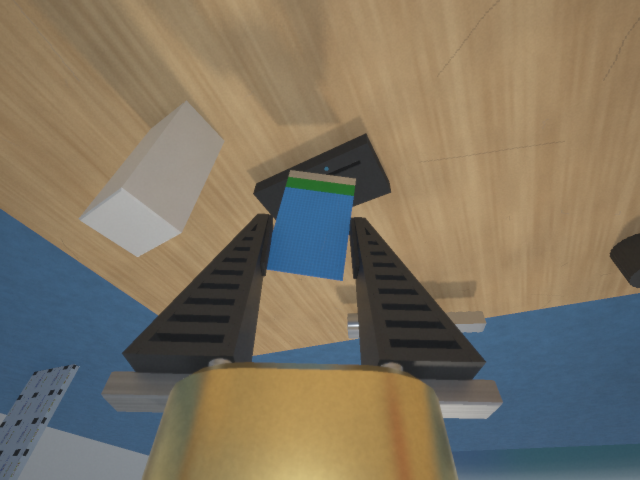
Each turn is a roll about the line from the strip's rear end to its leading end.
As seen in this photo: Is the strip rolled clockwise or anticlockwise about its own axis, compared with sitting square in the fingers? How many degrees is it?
1° anticlockwise

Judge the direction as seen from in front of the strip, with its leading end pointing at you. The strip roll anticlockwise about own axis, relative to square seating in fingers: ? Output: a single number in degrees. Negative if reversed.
-1
